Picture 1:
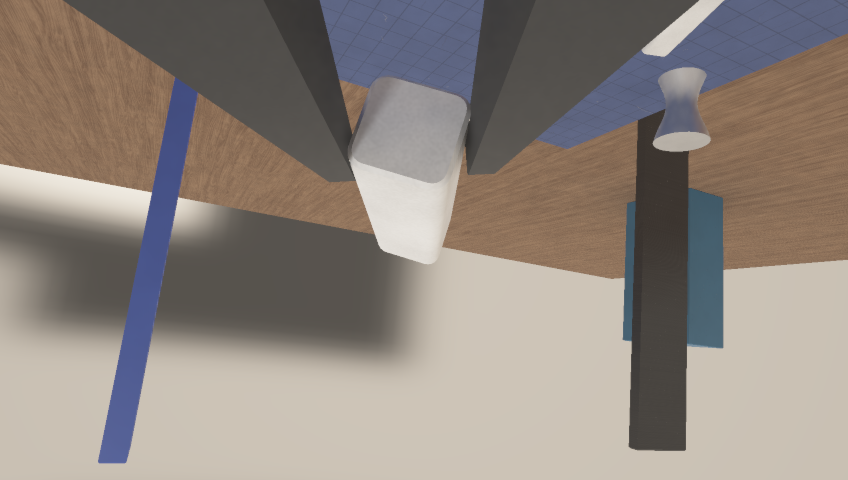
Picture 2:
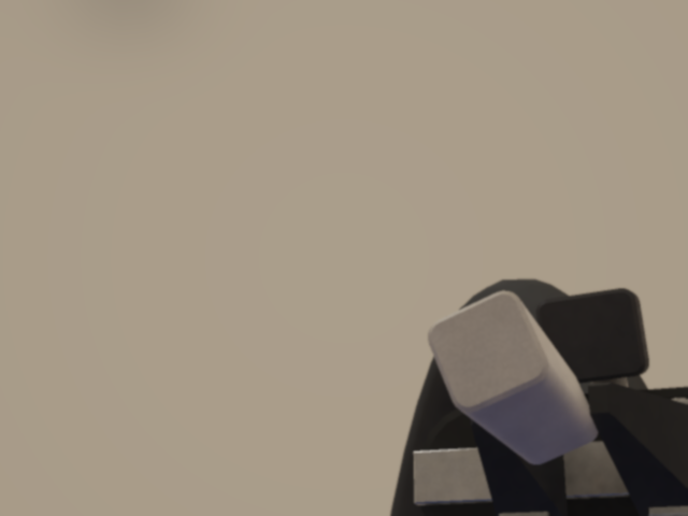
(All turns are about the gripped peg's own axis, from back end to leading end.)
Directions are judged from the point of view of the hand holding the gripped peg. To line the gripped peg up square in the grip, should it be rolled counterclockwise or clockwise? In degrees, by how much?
counterclockwise, 21°

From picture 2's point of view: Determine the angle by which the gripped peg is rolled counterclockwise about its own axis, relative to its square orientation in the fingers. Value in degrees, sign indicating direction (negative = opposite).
21

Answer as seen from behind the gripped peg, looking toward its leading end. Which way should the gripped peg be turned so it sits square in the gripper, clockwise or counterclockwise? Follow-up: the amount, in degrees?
counterclockwise, 21°
